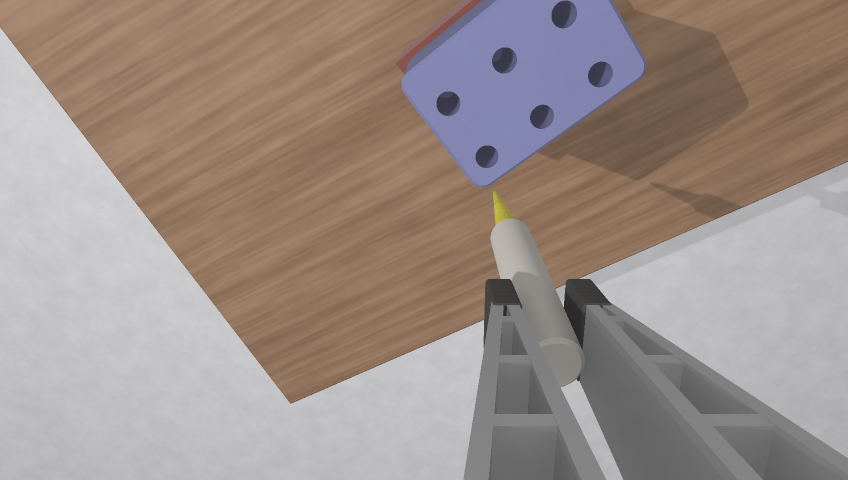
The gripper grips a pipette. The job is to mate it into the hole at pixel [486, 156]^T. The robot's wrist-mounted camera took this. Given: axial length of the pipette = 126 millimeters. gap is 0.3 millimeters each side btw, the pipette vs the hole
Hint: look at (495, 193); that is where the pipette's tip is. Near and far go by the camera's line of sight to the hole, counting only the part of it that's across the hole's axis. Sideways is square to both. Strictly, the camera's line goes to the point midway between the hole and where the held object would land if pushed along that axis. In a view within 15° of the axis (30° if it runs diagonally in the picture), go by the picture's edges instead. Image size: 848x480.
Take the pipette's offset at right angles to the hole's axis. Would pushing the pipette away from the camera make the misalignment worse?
Yes
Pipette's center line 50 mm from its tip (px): (510, 237)
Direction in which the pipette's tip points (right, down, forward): [0.00, -0.41, 0.91]
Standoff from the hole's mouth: 5.0 mm
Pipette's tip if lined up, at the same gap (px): (488, 159)
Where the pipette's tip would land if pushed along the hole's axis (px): (493, 189)
